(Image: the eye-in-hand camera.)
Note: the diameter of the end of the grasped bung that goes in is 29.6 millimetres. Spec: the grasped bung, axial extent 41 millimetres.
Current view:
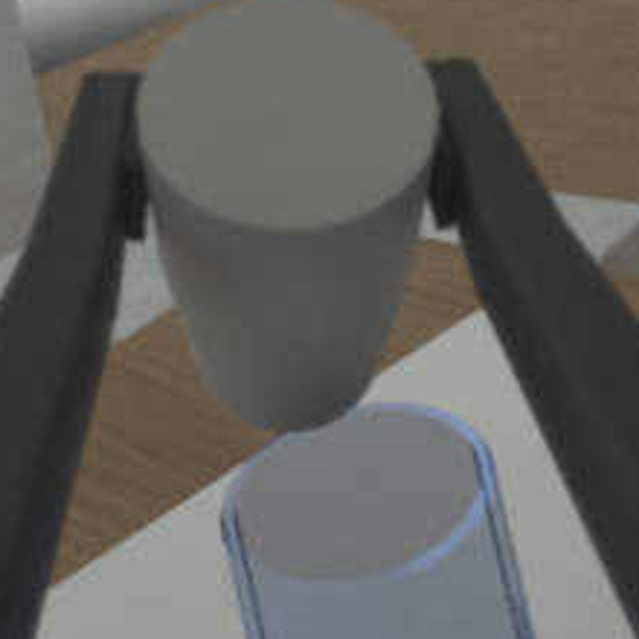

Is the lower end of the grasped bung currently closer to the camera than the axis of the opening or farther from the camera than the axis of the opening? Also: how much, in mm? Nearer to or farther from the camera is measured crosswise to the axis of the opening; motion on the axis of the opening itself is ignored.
farther, 5 mm
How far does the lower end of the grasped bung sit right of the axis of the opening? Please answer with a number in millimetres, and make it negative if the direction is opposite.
-4
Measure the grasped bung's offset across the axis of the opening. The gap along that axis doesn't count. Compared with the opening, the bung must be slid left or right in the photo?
Right
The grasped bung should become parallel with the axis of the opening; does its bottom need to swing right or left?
right
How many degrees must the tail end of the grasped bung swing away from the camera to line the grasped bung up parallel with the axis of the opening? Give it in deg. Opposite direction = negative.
32.7
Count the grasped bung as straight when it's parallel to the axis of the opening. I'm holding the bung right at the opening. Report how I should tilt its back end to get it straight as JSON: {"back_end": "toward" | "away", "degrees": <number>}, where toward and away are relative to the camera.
{"back_end": "away", "degrees": 32.7}
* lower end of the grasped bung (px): [286, 335]
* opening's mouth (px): [356, 486]
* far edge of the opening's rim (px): [337, 416]
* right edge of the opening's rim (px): [476, 452]
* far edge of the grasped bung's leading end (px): [276, 252]
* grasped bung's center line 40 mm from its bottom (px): [286, 105]
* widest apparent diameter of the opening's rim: 253 px
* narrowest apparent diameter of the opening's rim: 162 px
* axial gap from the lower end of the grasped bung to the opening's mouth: 17 mm
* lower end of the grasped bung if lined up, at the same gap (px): [323, 345]
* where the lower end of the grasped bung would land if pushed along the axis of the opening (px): [318, 471]
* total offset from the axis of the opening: 6 mm
